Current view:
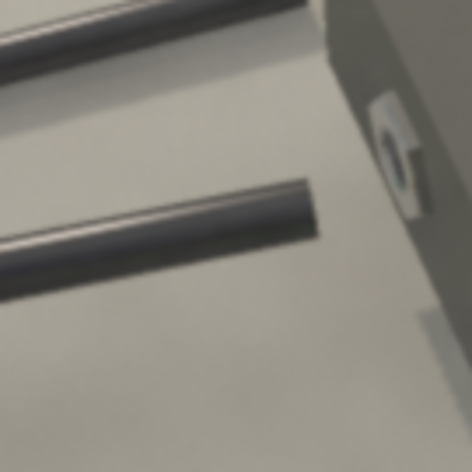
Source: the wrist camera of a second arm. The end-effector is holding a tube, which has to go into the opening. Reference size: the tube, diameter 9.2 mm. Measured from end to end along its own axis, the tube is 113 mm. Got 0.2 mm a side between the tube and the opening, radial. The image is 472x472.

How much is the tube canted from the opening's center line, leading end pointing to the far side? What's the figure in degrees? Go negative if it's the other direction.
-4

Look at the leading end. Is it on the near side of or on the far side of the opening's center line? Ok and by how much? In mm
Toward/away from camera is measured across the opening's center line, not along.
Hard to tell from this view: somewhere between 7.0 mm to the far side and 18.0 mm to the far side. A closer look or another angle would help.

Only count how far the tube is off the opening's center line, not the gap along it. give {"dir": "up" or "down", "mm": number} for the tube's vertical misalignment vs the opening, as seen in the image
{"dir": "down", "mm": 3.0}

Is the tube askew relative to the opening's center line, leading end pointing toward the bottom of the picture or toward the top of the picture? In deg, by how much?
7° down

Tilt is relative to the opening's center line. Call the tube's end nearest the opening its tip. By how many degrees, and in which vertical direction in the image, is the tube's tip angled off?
7° down

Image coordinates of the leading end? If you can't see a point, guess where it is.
(312, 208)

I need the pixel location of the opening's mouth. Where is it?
(393, 159)

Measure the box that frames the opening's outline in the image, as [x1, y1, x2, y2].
[381, 127, 405, 192]

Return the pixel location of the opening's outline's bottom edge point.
(403, 192)

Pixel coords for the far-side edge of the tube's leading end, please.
(310, 208)

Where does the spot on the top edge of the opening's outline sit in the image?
(382, 127)

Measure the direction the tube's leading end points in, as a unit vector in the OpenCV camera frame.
[0.97, -0.19, 0.15]

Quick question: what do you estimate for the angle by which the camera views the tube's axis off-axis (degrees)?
86

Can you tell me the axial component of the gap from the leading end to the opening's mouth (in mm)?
11.6

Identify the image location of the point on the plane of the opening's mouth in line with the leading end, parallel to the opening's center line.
(387, 183)

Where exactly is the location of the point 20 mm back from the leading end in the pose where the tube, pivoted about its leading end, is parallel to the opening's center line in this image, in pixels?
(179, 251)

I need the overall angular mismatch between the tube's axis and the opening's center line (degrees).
8
